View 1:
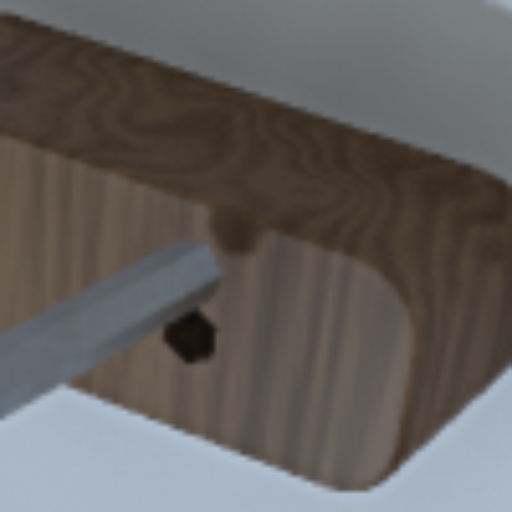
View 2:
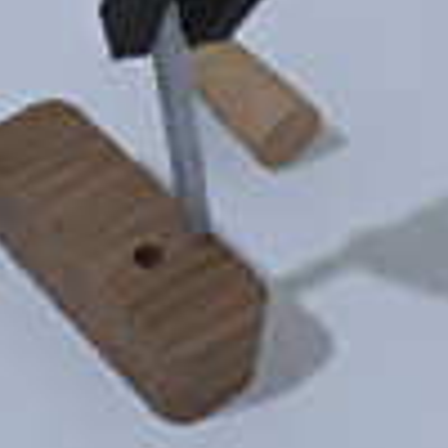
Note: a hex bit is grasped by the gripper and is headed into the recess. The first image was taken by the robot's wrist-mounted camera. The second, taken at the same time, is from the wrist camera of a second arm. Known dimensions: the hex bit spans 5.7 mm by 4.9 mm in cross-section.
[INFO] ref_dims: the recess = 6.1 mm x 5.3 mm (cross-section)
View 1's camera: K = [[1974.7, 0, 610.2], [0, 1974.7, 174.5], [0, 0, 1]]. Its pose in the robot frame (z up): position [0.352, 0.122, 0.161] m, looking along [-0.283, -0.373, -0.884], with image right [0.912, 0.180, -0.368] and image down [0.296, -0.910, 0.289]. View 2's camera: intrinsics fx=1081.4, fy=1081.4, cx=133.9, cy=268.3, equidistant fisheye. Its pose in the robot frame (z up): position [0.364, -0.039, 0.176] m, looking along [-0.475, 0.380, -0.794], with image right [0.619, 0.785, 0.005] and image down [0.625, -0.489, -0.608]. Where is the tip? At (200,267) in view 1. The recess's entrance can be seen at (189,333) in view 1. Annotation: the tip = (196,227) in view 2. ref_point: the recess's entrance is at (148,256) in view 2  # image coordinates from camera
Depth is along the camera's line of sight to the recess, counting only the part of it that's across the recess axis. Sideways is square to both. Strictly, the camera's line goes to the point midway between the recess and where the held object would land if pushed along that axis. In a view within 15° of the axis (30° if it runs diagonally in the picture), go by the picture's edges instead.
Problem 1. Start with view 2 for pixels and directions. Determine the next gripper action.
Tilt the hex bit's tail end 9° right and 2° toward the camera, pivoting on its tip. Roll it 18° counterclockwise, as seen from its tail end. Shift the hex bit 8.3 mm left and 4.0 mm toward the camera. Then guide it straight in.
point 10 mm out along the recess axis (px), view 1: (122,377)
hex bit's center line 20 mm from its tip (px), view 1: (26,362)
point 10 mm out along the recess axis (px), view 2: (149,220)
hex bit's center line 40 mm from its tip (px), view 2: (169,51)
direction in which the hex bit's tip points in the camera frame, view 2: [0.14, 0.64, 0.76]
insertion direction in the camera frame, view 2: [0.00, 0.61, 0.79]
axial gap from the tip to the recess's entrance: 3.8 mm
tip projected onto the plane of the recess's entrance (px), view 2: (195,240)
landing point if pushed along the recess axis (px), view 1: (224,252)
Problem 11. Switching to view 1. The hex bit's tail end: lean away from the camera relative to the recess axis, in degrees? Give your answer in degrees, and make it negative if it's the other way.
9
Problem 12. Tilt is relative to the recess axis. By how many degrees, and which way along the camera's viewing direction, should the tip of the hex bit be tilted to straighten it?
9° away from the camera
